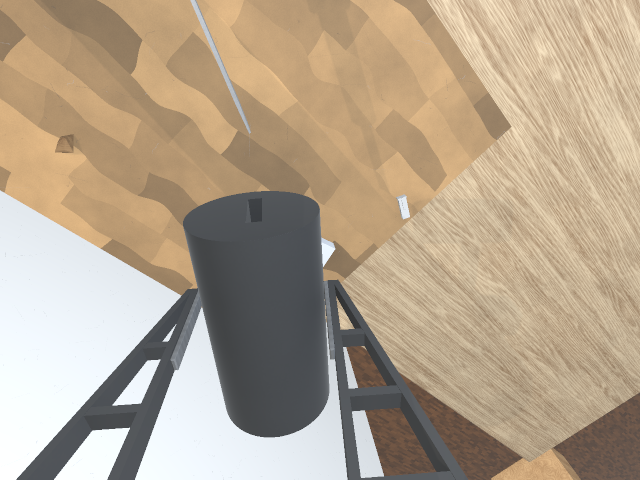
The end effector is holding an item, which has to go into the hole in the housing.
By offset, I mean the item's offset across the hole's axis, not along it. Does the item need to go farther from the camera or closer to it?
Farther from the camera, by 4.5 mm.

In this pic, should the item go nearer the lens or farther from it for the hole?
Farther

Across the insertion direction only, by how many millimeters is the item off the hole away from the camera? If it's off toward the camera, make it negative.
-4.5 mm

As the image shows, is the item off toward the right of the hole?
Yes

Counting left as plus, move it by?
1.7 mm

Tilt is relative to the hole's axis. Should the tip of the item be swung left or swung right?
It should be swung left.
